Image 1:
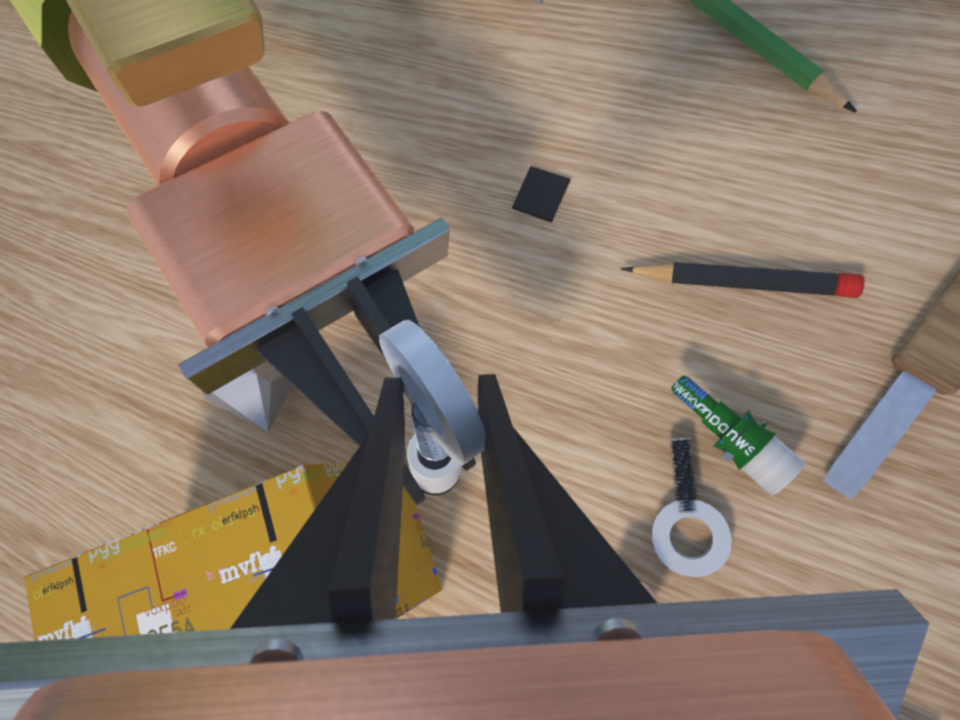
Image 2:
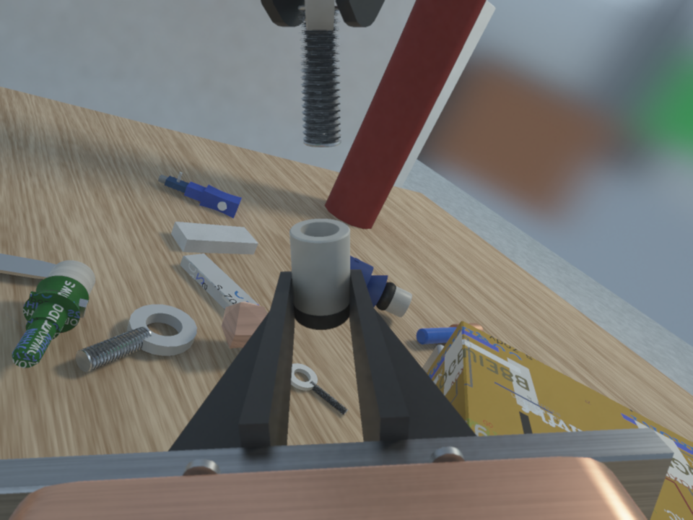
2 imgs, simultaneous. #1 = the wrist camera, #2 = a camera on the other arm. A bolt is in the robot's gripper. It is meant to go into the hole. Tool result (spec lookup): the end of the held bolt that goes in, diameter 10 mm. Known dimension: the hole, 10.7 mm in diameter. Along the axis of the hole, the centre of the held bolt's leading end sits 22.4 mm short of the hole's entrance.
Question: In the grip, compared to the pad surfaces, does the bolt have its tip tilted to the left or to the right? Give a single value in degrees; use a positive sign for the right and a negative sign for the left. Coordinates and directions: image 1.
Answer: 0

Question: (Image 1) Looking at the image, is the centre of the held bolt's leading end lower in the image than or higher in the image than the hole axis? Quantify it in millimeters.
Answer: 2.8 mm lower

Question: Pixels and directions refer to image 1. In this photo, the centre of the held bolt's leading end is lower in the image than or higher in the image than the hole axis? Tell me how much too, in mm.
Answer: 2.8 mm lower

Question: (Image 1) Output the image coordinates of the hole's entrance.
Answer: (434, 452)

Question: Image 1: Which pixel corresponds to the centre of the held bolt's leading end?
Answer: (435, 442)

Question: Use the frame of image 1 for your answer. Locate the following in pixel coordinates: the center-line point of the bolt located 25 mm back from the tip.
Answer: (434, 415)

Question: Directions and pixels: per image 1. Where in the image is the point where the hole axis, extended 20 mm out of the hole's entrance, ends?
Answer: (433, 434)

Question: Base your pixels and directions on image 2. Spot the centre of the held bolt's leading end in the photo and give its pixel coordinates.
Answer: (322, 143)

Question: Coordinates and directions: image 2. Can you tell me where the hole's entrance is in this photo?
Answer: (319, 229)

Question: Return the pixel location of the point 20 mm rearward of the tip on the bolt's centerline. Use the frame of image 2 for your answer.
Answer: (320, 57)

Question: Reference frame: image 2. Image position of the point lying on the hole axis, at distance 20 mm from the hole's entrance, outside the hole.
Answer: (317, 155)

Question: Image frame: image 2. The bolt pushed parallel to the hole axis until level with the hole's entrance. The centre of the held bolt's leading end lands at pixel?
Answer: (324, 225)

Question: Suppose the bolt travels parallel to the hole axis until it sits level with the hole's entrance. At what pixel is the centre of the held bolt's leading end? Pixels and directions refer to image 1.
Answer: (436, 461)

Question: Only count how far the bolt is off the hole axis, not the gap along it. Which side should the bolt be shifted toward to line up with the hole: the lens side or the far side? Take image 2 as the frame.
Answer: the lens side
